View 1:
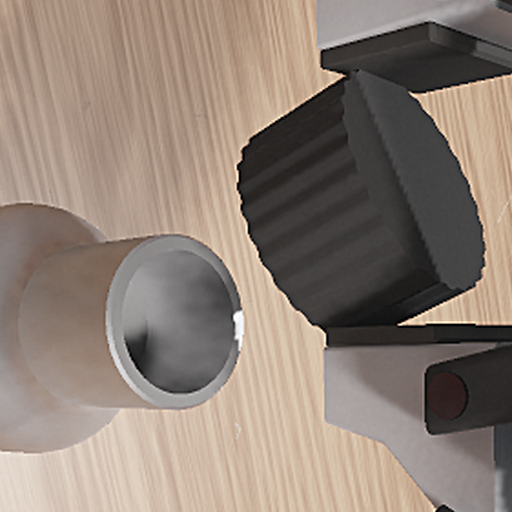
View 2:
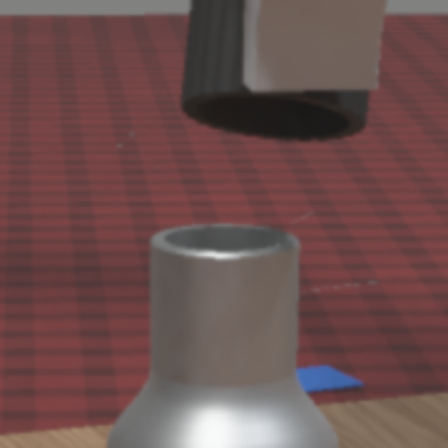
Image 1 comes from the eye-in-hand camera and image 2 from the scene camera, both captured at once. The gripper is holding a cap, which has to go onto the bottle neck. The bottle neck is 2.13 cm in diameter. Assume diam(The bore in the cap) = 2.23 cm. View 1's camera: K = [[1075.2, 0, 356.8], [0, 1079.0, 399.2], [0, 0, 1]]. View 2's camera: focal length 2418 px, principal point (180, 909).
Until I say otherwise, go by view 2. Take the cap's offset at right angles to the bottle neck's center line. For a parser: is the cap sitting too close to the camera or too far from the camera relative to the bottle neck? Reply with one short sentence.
It is too far from the camera.
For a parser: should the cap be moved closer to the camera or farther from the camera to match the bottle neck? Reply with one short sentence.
It should be moved closer to the camera.
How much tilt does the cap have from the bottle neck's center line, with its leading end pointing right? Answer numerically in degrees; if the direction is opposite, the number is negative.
-5.2
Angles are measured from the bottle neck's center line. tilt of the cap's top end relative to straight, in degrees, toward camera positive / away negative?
-22.6°
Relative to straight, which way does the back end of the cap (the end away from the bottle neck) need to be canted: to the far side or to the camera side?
Camera side
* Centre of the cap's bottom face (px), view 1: (316, 236)
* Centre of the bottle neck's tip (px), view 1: (181, 322)
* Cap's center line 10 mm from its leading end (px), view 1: (384, 197)
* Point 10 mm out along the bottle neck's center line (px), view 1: (237, 319)
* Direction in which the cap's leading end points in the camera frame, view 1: [-0.78, 0.36, 0.51]
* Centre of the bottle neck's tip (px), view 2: (224, 238)
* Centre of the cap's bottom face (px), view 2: (273, 117)
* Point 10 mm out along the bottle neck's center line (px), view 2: (225, 166)
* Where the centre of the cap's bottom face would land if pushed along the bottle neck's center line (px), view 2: (270, 224)
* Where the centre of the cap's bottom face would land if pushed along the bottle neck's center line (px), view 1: (229, 246)
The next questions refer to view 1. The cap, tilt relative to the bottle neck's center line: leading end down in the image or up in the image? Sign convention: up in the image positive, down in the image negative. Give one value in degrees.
-20.4
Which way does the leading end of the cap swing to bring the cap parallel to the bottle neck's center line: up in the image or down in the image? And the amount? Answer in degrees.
Up, 20.4°
